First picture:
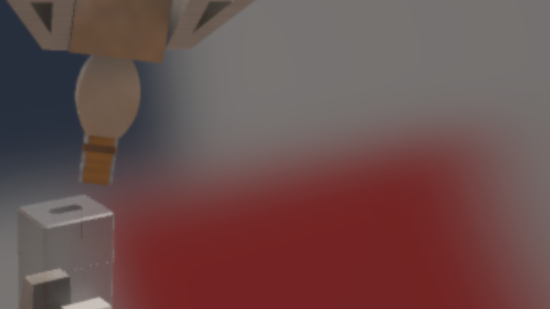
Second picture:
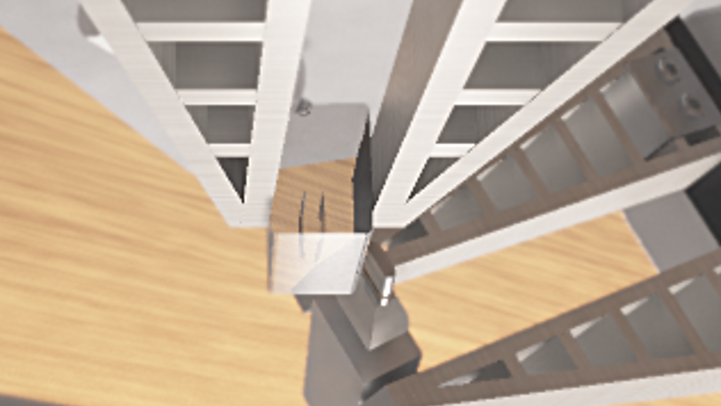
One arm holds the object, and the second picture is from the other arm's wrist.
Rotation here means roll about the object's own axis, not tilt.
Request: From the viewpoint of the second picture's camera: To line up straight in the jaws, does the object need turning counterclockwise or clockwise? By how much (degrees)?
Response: counterclockwise, 0.2°
